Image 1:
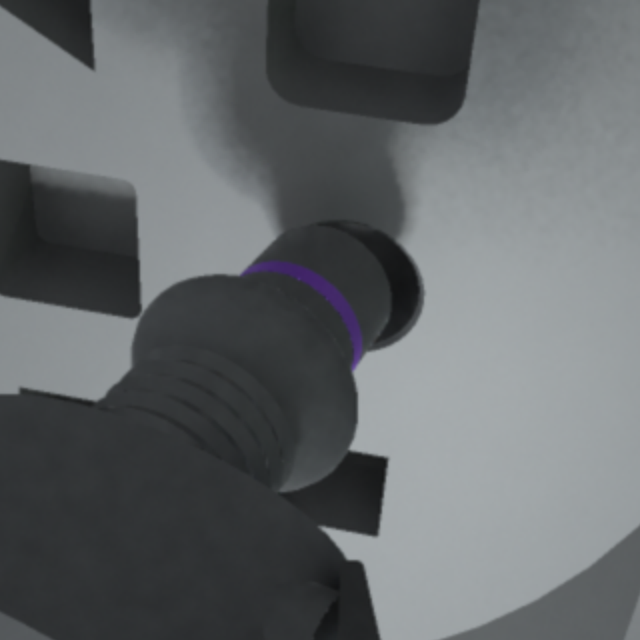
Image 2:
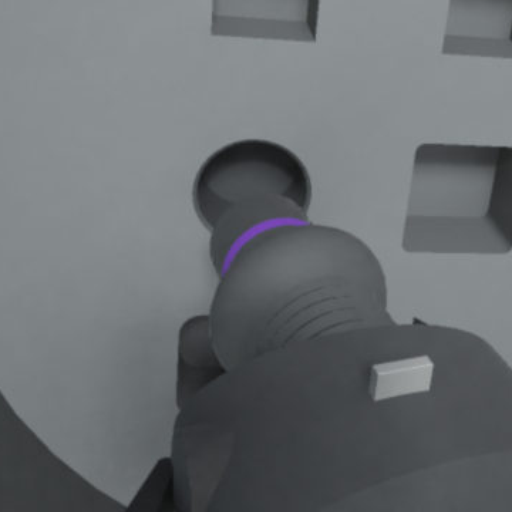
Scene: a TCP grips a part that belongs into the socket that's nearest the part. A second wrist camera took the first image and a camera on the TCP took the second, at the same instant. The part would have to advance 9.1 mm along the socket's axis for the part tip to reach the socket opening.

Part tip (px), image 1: [329, 284]
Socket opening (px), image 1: [346, 289]
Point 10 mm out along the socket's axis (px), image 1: [335, 321]
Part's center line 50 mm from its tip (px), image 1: [167, 474]
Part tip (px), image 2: [259, 237]
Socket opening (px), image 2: [252, 194]
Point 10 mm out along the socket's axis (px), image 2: [254, 213]
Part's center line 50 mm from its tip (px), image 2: [338, 376]
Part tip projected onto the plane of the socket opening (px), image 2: [257, 219]
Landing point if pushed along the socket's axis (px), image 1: [339, 256]

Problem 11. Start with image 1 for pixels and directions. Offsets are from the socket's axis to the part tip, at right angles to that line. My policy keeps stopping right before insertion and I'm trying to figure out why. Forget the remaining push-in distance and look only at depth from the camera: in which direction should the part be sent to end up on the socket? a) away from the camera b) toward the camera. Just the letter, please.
a

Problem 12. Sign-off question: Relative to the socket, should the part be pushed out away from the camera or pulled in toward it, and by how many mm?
Out away from the camera, 6.1 mm

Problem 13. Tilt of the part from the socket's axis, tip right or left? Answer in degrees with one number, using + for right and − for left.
13

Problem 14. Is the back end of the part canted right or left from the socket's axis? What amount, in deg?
Left, 13 deg

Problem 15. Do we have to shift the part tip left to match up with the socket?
No

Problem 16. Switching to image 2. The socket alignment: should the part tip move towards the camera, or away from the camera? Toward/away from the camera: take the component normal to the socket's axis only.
Towards

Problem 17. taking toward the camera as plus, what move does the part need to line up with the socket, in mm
+6.7 mm

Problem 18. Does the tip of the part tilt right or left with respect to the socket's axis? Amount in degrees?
Left, 13 deg

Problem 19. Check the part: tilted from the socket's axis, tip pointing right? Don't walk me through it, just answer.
No
